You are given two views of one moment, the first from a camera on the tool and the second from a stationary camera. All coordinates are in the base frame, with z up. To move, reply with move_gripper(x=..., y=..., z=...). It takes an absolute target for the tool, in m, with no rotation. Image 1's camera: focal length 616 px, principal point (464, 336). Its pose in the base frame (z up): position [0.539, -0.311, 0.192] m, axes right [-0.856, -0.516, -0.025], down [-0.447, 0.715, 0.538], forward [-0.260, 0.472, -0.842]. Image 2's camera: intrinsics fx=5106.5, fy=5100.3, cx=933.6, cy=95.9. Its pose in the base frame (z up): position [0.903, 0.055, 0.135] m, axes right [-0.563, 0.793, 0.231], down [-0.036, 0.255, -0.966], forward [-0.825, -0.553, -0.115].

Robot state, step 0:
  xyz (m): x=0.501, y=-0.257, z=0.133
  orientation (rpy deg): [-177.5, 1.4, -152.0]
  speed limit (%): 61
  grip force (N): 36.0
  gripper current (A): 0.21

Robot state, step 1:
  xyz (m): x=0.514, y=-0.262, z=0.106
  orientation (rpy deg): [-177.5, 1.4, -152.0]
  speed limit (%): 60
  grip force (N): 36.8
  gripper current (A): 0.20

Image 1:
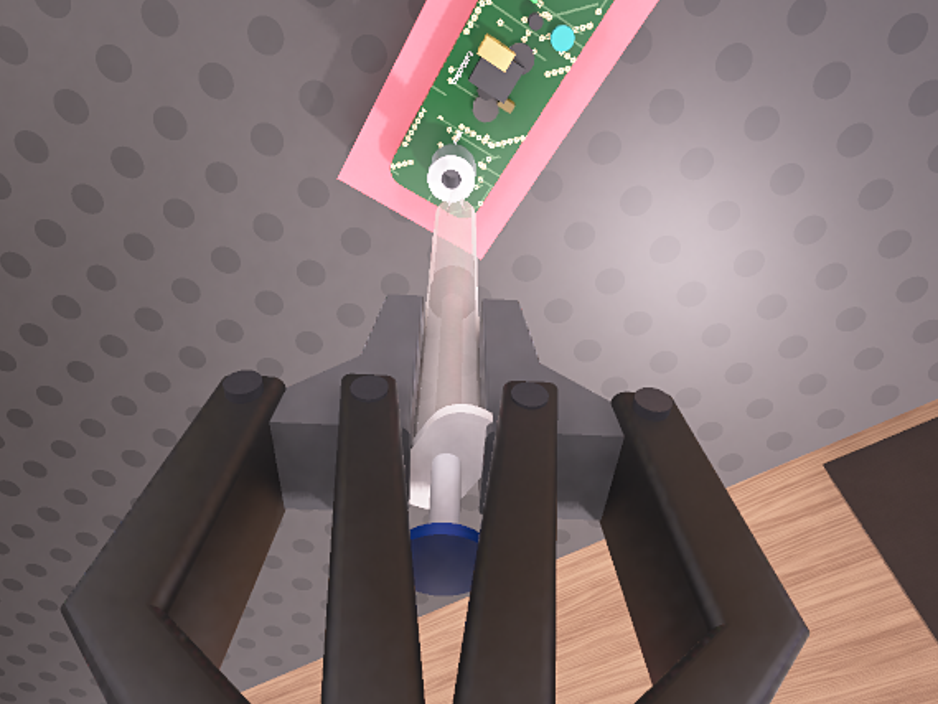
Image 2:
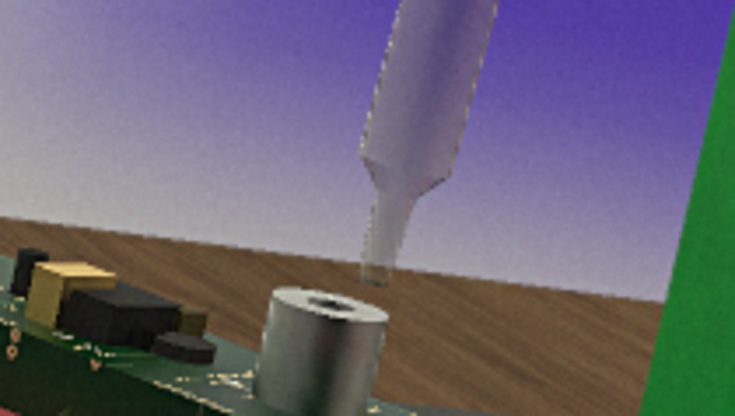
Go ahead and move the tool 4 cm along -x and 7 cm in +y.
move_gripper(x=0.474, y=-0.192, z=0.106)
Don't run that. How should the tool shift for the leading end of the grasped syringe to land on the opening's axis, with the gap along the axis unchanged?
move_gripper(x=0.517, y=-0.264, z=0.106)
